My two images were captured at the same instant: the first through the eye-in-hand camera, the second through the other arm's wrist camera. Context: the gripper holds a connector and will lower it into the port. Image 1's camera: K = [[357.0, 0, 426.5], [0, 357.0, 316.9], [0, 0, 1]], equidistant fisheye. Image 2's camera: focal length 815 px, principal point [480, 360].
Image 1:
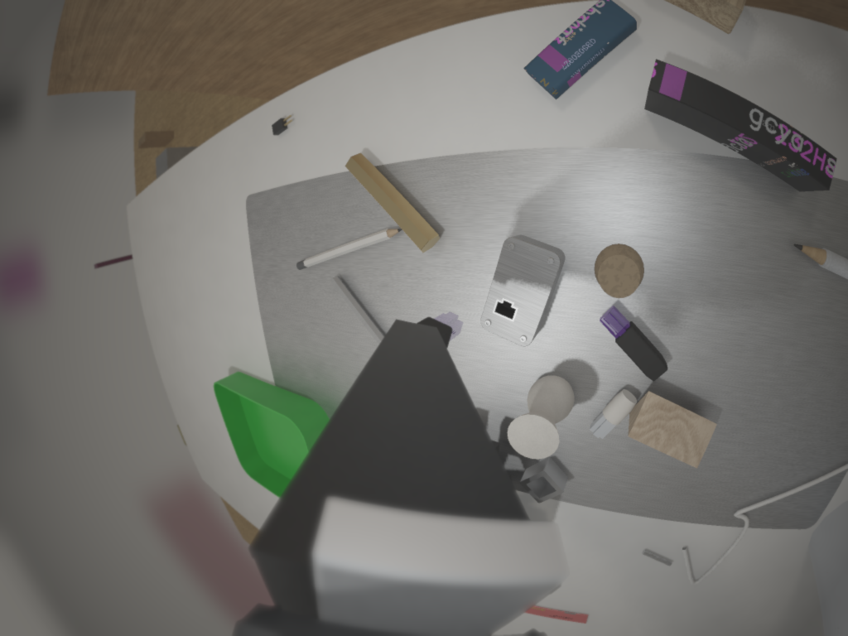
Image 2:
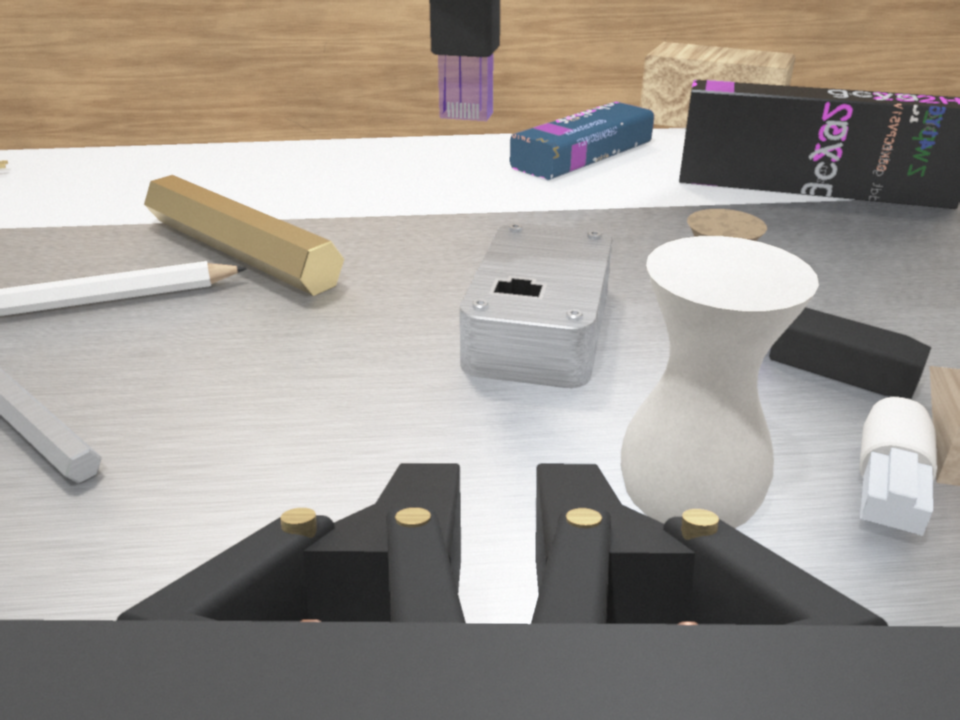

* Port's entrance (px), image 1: [505, 310]
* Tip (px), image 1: [451, 323]
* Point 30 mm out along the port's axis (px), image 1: [487, 325]
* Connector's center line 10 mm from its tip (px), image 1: [442, 329]
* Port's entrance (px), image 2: [518, 288]
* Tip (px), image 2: [466, 116]
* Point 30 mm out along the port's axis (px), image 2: [521, 180]
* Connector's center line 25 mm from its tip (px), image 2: [465, 4]
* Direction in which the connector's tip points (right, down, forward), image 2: [0.00, 0.84, 0.54]
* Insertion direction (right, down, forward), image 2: [0.00, 0.84, 0.54]
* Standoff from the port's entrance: 45 mm
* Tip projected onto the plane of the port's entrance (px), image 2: [467, 283]
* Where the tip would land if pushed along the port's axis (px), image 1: [484, 301]

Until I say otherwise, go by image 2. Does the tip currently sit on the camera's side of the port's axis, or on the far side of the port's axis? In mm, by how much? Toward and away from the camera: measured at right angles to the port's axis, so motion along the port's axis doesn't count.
Far side, 3 mm

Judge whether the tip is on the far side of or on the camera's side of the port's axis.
Far side

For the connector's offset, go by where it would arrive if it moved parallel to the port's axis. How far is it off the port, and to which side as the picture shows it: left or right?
14 mm to the left

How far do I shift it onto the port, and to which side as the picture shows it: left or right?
14 mm to the right
